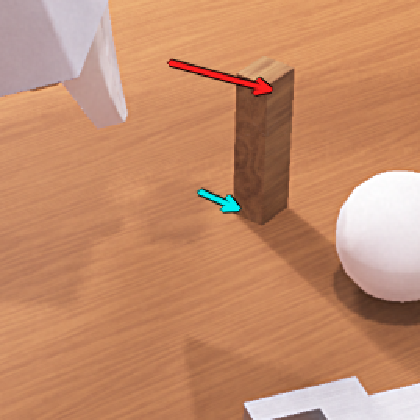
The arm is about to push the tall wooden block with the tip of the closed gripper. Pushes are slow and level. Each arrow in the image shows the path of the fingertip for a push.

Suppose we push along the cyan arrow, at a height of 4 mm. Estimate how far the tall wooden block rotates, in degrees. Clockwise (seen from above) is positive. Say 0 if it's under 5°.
-28
